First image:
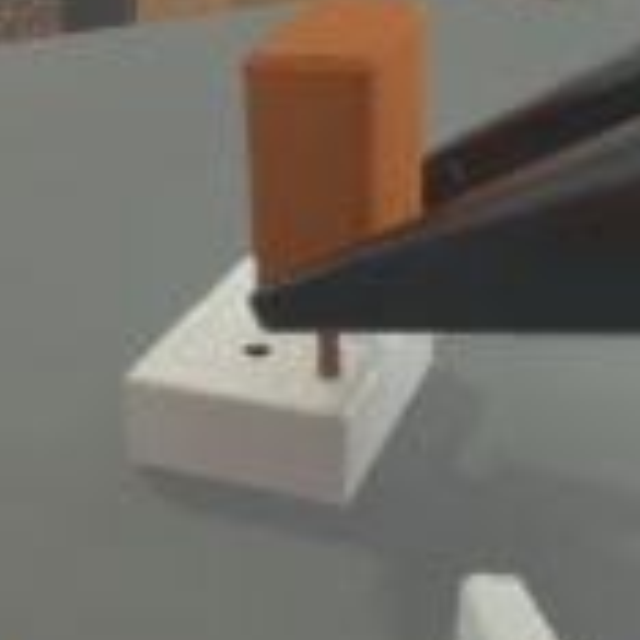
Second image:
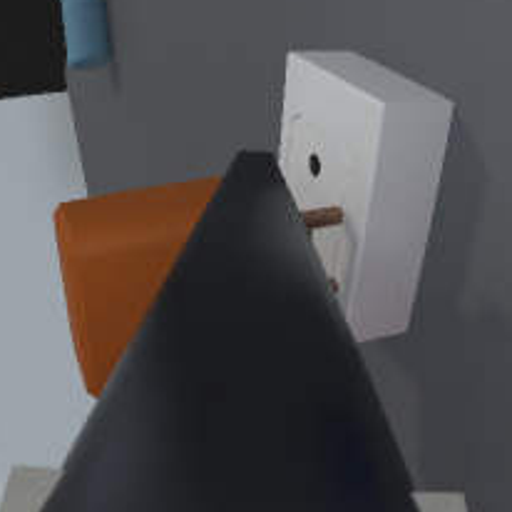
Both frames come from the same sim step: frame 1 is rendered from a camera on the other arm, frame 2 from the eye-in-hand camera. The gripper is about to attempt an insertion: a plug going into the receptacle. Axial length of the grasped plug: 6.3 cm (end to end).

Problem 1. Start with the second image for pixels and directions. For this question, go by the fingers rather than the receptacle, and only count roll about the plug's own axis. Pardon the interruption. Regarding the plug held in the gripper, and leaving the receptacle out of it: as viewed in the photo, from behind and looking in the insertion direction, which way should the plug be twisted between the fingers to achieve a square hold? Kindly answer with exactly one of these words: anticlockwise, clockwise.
clockwise

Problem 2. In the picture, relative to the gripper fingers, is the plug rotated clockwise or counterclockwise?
It's rotated counterclockwise.

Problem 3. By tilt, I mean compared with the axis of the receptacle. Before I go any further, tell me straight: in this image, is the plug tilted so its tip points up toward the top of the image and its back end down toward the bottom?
Yes

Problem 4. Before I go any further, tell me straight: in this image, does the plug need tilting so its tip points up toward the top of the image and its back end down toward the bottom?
No

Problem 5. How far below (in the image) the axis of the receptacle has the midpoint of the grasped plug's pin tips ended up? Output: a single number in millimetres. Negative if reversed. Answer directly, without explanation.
13.2

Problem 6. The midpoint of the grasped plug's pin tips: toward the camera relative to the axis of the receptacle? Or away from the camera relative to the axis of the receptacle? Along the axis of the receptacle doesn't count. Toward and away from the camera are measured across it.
toward

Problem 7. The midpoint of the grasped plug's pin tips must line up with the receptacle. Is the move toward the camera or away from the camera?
away

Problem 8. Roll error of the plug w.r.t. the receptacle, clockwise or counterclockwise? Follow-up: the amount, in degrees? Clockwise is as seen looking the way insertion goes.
counterclockwise, 2.3 degrees

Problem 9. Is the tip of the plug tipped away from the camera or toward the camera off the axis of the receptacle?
toward
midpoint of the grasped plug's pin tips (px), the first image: [343, 352]
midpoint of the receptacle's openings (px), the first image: [275, 330]
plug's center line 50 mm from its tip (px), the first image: [338, 100]
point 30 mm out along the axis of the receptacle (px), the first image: [272, 189]
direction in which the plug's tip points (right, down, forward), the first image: [0.07, 0.86, 0.51]
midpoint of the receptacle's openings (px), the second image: [310, 200]
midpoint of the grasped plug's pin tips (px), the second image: [337, 251]
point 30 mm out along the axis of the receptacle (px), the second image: [197, 214]
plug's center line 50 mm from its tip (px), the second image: [129, 292]
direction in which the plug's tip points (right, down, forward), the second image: [0.94, -0.20, 0.28]
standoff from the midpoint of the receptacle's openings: 0.7 mm
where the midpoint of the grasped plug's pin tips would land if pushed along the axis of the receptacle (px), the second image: [339, 251]
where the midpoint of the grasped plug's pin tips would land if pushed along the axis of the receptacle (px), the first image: [343, 355]
